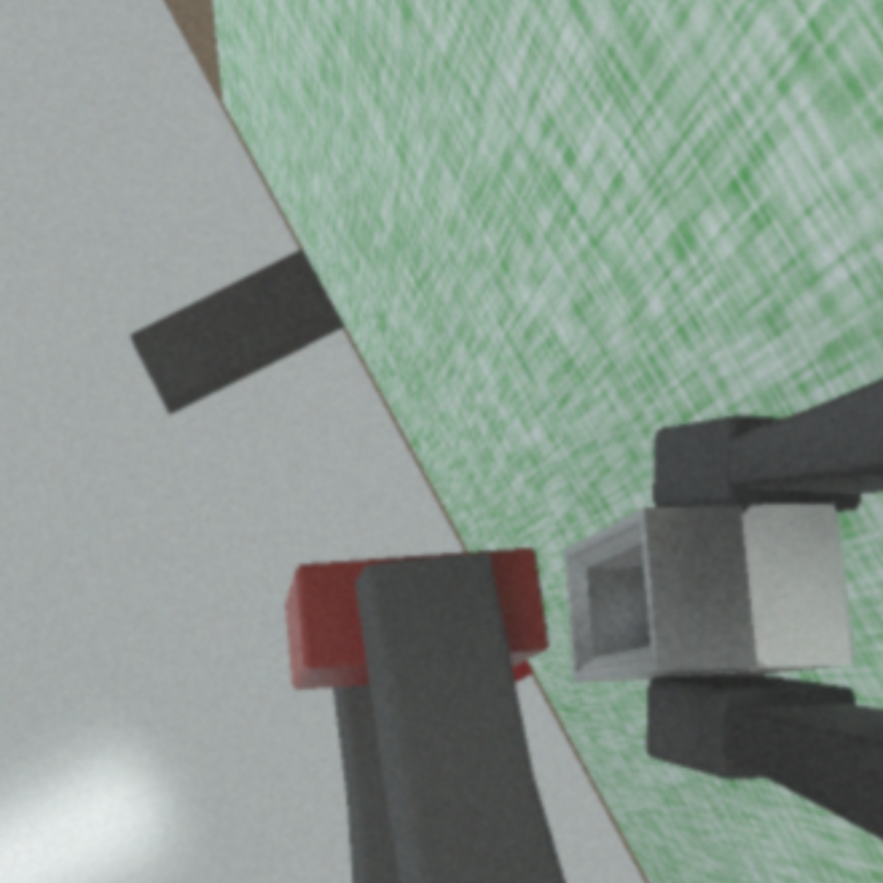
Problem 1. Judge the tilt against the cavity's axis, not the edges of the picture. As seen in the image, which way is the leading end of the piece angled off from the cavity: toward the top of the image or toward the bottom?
top

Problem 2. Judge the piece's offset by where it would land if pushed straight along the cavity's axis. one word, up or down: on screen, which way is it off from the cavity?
down

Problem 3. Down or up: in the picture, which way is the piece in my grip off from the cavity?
down

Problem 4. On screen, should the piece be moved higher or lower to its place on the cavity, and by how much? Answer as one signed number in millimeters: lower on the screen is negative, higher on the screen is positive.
+1.1 mm

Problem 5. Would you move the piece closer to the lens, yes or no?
No

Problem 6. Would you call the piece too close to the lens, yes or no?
Yes
